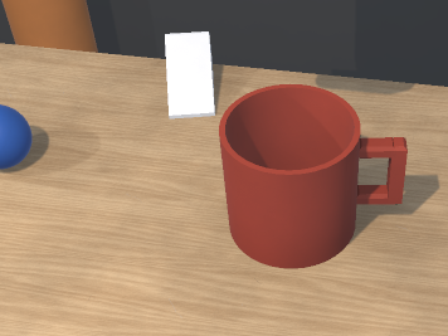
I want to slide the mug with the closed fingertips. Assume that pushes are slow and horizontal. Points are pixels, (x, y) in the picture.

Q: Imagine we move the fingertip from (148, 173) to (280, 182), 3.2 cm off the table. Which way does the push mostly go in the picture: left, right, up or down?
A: right

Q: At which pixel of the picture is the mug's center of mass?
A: (301, 184)

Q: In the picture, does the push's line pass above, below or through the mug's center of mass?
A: Through it

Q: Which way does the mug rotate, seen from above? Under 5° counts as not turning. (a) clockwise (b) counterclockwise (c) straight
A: c
